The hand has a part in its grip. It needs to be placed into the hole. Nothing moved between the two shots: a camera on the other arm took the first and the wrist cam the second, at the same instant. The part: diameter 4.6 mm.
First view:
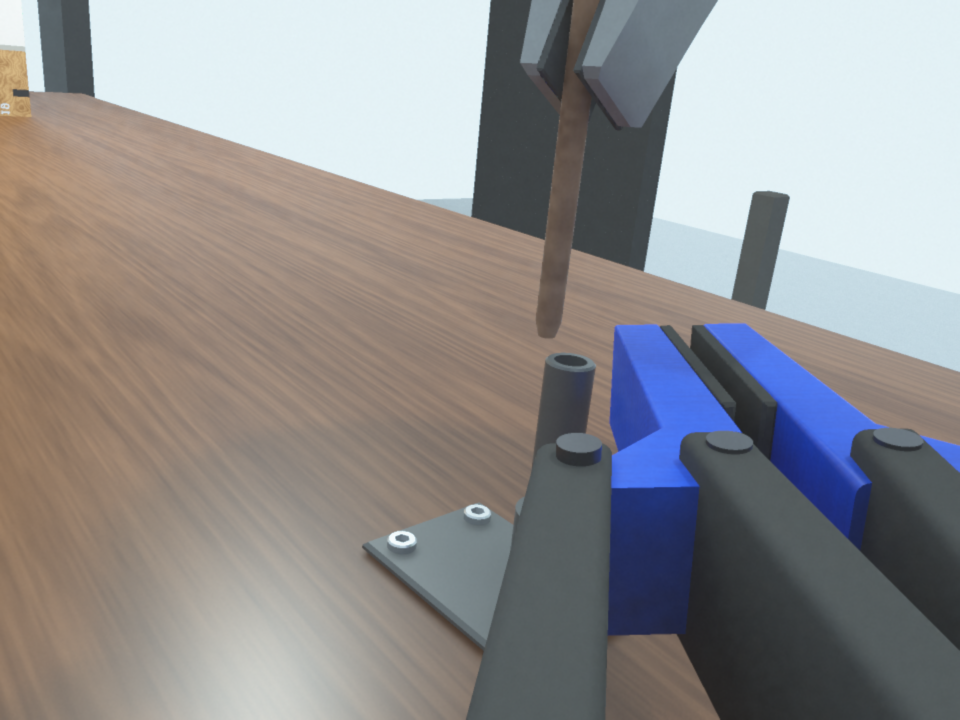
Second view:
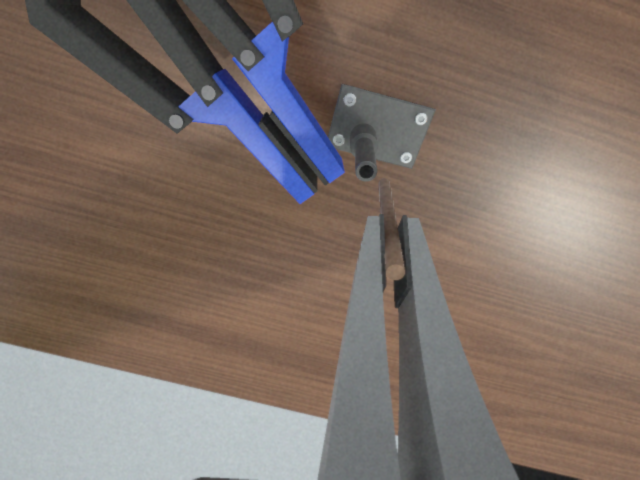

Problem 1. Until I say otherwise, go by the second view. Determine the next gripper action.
Swing the part's tail end 4 degrees away from the camera, pivoting on its tip. Shift the part 6 mm left and 4 mm toward the camera. Then push it straight in.
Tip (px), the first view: (546, 335)
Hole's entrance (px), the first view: (570, 360)
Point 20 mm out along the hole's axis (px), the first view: (586, 244)
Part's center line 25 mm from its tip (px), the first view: (564, 194)
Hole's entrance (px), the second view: (366, 171)
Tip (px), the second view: (384, 181)
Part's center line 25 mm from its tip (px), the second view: (387, 208)
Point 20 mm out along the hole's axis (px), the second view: (368, 194)
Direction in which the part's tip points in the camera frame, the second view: [0.10, -0.48, 0.87]
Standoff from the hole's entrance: 2 mm
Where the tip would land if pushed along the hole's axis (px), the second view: (383, 179)
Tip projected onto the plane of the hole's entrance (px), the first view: (545, 346)

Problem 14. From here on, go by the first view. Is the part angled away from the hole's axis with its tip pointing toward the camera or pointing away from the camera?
Away
